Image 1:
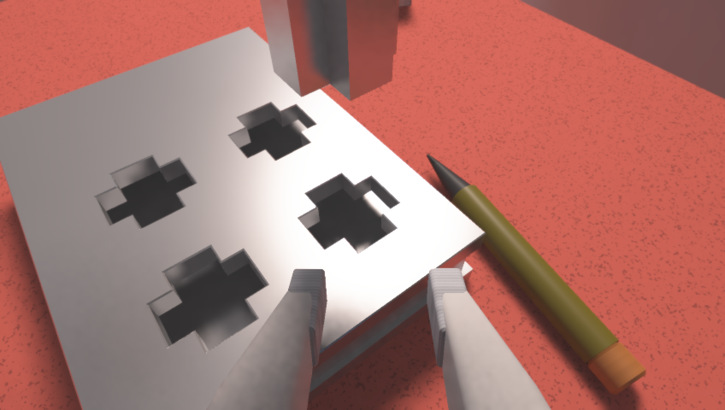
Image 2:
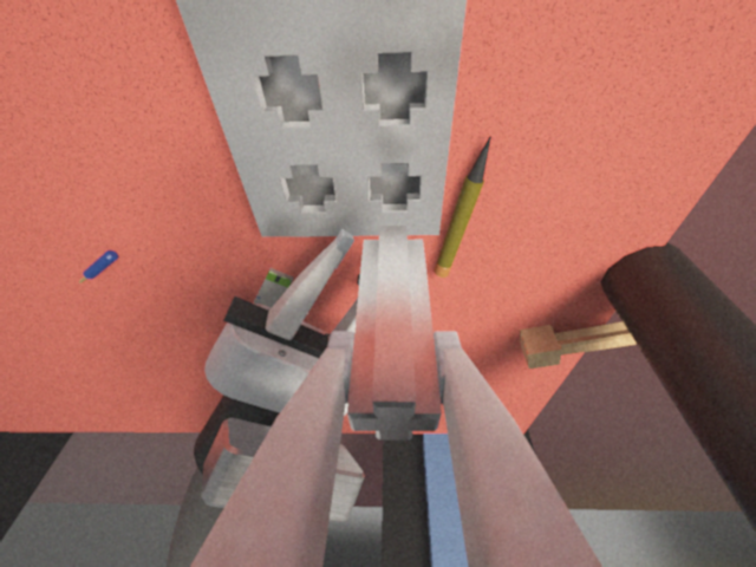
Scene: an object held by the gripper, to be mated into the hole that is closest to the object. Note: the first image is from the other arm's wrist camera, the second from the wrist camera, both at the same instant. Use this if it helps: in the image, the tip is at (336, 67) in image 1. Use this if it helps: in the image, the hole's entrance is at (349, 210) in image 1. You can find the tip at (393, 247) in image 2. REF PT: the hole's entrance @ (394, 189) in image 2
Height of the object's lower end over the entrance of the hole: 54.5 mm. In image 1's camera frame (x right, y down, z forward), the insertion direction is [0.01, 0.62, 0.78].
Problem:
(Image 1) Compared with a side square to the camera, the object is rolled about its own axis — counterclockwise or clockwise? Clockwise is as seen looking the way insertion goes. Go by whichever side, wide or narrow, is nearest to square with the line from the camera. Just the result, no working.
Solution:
Counterclockwise
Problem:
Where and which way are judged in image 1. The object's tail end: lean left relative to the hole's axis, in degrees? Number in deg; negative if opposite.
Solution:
0
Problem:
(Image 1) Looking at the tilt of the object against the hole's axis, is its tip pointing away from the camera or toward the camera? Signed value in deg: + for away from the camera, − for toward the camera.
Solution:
0
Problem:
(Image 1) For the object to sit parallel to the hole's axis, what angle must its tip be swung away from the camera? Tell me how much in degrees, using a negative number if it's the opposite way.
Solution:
0
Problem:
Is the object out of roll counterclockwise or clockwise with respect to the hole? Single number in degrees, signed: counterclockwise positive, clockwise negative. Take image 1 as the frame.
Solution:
0
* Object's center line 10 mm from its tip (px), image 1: (334, 26)
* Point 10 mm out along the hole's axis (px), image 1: (348, 190)
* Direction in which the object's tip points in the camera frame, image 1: [0.01, 0.62, 0.78]
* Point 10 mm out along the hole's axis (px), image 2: (394, 198)
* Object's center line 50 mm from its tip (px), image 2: (393, 338)
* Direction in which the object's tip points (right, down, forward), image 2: [0.02, -0.72, 0.70]
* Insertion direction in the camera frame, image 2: [0.02, -0.71, 0.70]
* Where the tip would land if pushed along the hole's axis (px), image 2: (392, 188)
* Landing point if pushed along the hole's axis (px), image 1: (345, 211)
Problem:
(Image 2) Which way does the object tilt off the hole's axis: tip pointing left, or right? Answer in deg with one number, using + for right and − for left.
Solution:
0
